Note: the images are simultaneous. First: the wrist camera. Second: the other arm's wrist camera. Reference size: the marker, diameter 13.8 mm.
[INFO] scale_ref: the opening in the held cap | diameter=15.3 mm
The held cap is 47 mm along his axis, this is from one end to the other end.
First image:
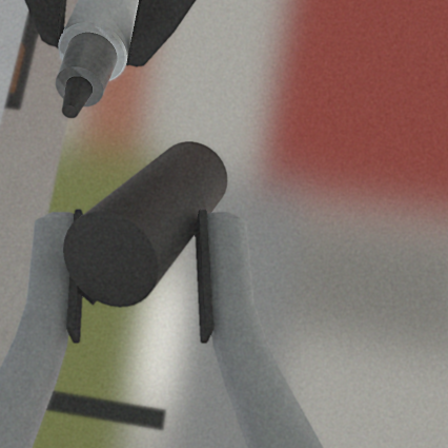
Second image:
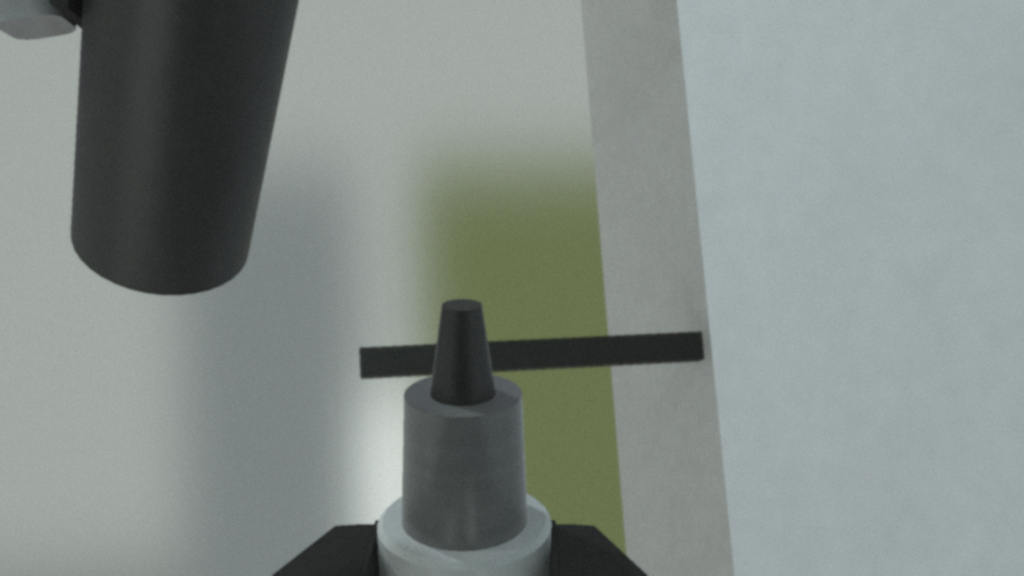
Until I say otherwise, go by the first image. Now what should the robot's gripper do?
Tilt the held cap's rear end 19 deg right and 22 deg farther from the camera, pivoting on its leading end. Move the held cap 32.3 mm left and 5.8 mm closer to the camera. Then push it straight on.
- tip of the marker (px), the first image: [69, 111]
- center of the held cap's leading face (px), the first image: [192, 176]
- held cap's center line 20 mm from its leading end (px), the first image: [163, 205]
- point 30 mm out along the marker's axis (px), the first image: [33, 205]
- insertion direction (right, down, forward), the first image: [0.16, -0.71, 0.69]
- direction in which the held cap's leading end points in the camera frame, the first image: [0.38, -0.31, 0.87]
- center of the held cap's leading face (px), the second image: [162, 241]
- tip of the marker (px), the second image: [461, 304]
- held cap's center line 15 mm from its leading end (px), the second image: [177, 122]
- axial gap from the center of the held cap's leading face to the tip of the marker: 5.1 mm
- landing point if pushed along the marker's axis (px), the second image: [167, 286]
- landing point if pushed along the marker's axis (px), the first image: [194, 162]
